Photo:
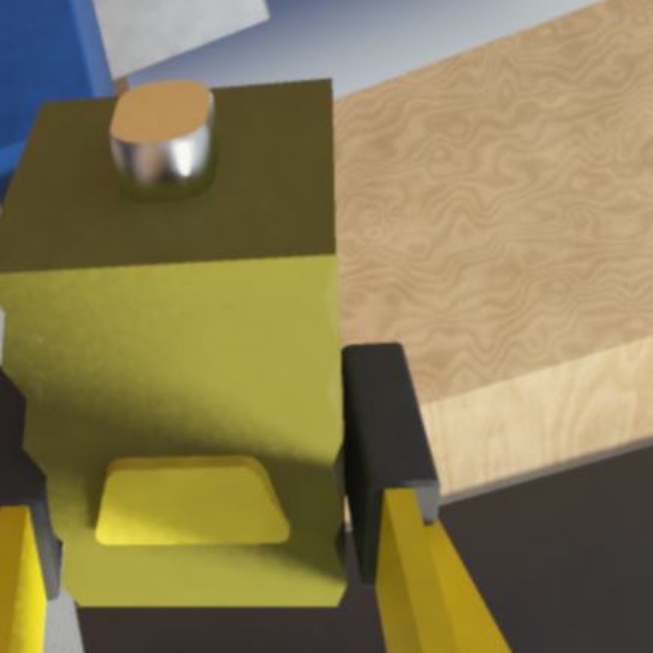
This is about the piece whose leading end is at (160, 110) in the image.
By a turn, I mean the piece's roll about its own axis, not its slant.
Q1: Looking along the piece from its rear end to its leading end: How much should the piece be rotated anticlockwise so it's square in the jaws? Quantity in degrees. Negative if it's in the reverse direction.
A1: -6
